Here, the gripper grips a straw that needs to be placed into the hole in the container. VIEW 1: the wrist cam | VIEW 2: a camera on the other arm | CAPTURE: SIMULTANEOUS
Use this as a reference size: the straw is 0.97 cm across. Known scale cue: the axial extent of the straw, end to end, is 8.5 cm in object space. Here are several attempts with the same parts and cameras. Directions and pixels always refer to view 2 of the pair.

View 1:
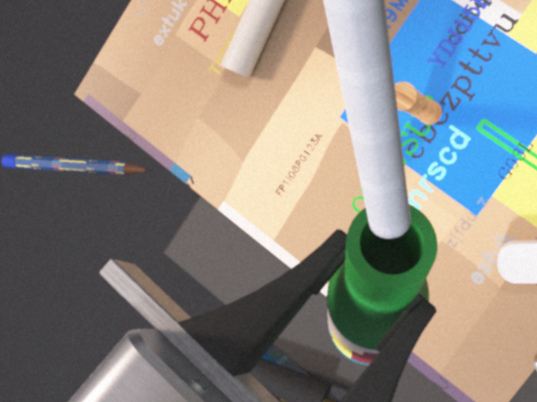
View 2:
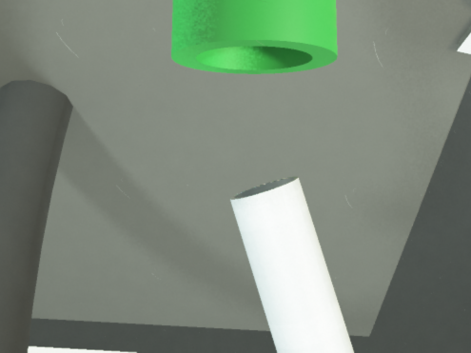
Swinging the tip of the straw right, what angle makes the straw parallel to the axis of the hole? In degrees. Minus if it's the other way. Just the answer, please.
+17
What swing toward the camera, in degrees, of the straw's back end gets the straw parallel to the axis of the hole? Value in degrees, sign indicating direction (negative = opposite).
+7
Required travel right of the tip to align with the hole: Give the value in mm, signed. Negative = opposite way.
-1.3
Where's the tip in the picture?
[264, 187]

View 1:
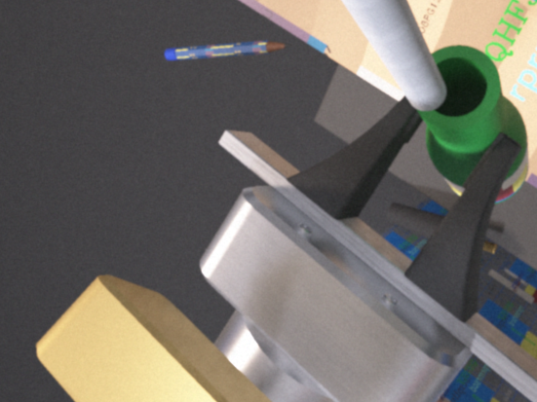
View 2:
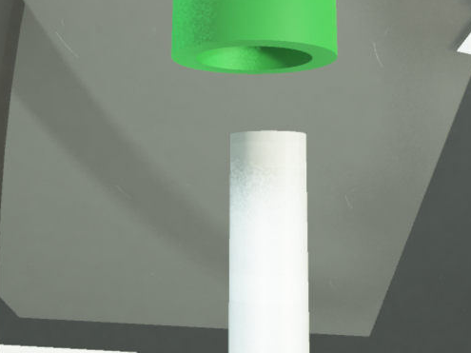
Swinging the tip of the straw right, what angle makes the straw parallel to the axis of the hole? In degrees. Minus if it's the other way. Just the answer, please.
0
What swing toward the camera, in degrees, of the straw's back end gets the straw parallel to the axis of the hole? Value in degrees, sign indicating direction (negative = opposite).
0
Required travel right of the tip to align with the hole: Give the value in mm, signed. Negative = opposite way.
-1.8
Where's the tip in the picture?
[268, 134]

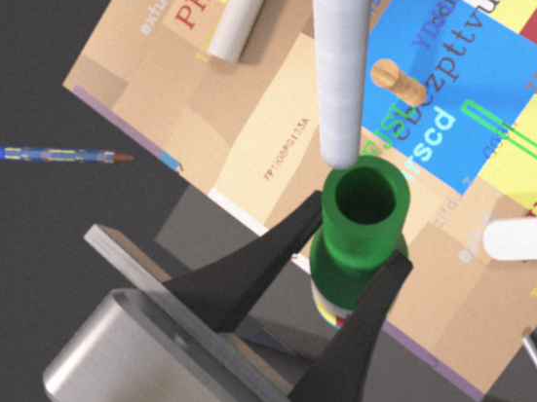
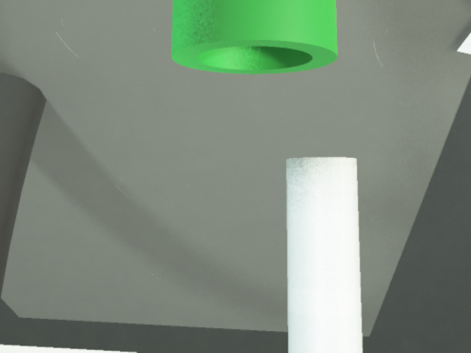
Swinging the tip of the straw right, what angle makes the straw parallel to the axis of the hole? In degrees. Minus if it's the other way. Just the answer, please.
0
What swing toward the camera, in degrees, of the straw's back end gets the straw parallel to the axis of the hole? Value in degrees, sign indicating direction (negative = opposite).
0
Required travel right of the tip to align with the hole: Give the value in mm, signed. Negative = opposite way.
-9.3
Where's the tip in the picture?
[321, 159]

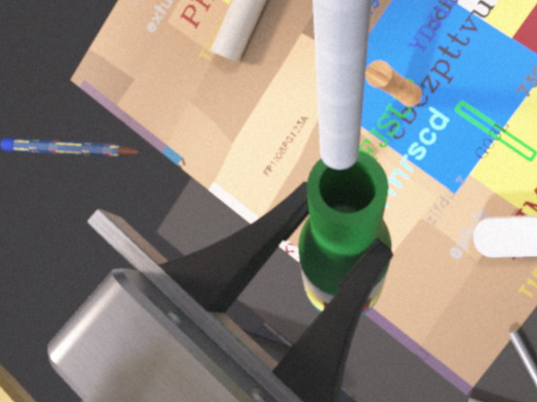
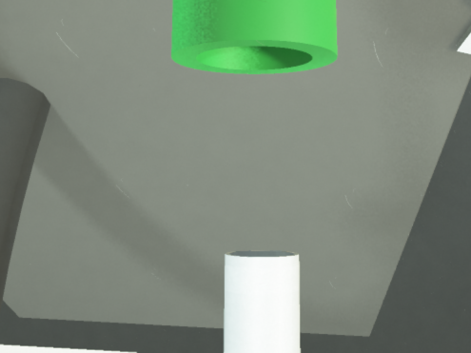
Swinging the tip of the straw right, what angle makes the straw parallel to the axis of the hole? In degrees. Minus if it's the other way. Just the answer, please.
0
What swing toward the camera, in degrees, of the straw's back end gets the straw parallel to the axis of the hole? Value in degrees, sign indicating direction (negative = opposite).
0
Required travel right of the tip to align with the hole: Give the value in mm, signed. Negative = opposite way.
-1.0
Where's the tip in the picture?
[261, 253]
